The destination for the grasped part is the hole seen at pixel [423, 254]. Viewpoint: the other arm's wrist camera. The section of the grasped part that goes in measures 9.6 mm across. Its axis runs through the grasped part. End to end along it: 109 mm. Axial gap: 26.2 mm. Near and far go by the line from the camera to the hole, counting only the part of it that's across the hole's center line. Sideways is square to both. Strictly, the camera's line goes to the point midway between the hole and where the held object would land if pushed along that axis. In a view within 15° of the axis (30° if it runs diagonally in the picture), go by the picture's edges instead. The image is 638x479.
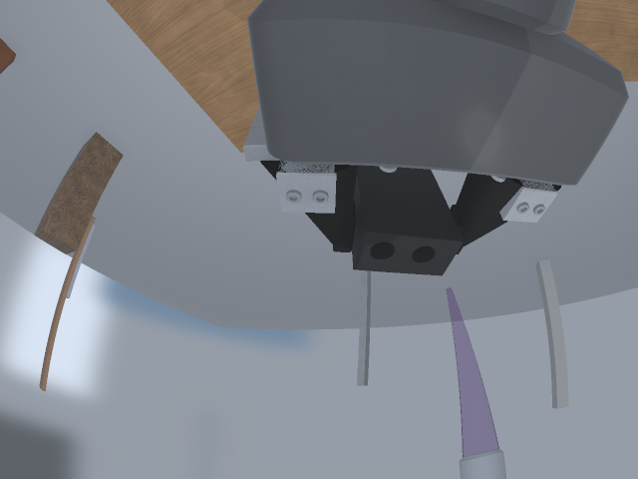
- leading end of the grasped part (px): (448, 289)
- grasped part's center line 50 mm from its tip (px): (480, 448)
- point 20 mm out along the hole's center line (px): (434, 295)
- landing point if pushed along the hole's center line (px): (431, 232)
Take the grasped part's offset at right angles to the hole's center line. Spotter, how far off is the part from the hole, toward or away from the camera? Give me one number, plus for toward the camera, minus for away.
+11.6 mm
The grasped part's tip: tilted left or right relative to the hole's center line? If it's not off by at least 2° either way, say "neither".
neither
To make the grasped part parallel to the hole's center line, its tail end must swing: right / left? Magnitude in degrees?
0°
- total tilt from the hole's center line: 0°
